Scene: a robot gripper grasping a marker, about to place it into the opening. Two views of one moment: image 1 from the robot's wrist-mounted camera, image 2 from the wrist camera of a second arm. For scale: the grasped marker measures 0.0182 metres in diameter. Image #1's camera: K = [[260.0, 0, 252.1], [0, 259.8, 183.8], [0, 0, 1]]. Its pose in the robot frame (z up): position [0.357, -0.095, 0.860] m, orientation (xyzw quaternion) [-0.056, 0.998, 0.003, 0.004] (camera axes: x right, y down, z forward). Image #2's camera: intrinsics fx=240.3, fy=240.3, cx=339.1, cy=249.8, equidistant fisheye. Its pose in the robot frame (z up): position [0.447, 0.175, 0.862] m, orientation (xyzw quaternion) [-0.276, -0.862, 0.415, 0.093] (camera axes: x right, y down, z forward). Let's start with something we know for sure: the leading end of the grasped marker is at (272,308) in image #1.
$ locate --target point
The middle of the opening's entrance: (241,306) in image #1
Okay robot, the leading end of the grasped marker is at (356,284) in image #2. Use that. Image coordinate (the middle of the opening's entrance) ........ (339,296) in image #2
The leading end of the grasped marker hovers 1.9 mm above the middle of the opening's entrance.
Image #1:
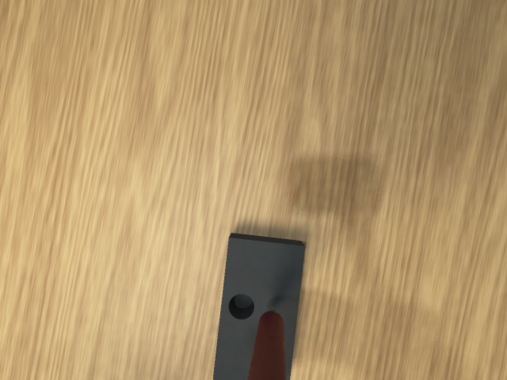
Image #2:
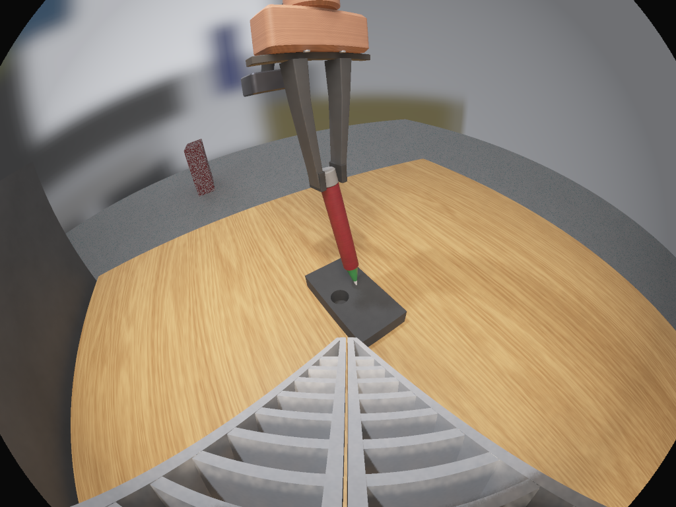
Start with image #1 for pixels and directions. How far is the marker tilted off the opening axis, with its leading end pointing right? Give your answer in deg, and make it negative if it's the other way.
5

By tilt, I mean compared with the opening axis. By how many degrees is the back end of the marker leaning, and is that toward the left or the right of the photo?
5°, toward the left.

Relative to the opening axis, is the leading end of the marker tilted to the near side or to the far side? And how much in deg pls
Far side, 8 degrees

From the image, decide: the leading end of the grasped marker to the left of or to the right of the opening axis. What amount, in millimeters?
Right, 26.8 mm

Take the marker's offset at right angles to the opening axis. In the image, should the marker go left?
Yes
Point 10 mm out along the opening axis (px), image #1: (240,312)
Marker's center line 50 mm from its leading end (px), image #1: (270,334)
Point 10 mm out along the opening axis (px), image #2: (339,291)
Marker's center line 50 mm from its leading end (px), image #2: (348,254)
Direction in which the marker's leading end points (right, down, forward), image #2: [0.23, 0.78, 0.59]
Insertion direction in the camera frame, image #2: [0.07, 0.77, 0.64]
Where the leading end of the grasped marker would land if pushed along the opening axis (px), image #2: (356,285)
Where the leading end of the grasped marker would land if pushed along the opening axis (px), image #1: (272,307)

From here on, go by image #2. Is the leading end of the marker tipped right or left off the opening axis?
Right

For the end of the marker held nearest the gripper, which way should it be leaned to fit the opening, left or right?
right
